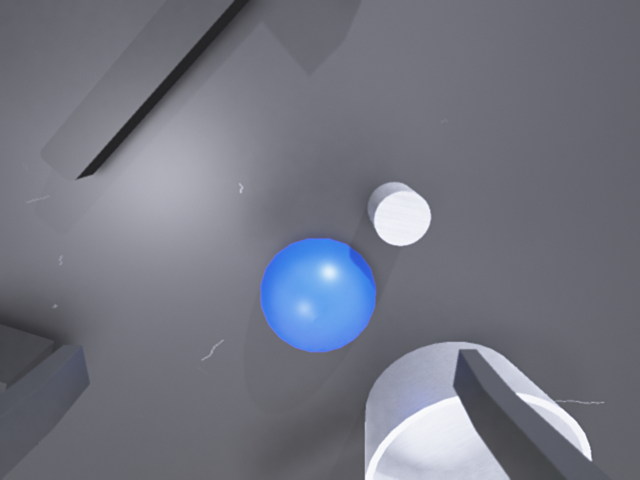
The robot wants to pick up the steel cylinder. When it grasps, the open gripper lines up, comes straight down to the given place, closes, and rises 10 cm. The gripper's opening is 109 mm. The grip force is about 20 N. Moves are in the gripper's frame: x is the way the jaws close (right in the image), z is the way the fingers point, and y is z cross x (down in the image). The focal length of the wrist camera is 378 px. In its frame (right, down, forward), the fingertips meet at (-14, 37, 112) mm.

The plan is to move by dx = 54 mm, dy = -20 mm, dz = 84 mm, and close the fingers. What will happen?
It's held firmly, and lifts cleanly.
